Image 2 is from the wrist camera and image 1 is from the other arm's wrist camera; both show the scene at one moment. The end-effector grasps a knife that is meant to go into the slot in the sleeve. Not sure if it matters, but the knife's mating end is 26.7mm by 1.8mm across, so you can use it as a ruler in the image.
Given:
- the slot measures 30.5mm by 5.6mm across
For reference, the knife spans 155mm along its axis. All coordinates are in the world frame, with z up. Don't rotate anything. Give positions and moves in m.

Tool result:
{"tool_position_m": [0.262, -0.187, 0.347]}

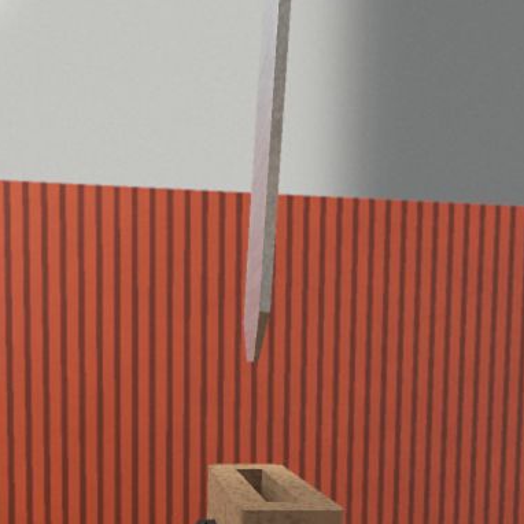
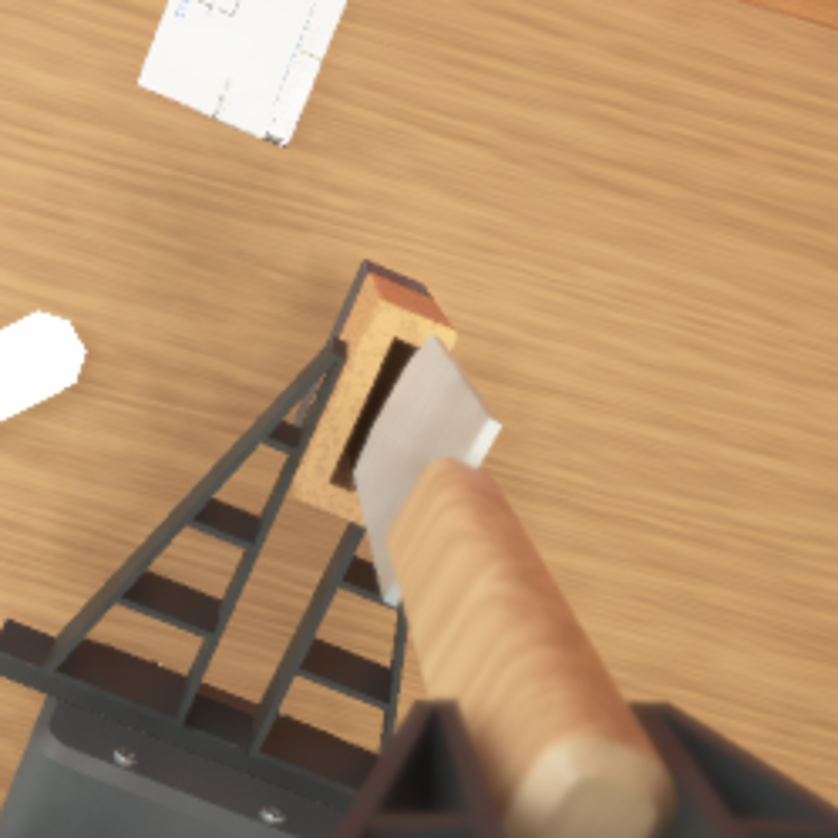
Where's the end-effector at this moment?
[0.262, -0.187, 0.347]
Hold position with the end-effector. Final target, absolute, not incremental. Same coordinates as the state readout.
[0.262, -0.187, 0.347]
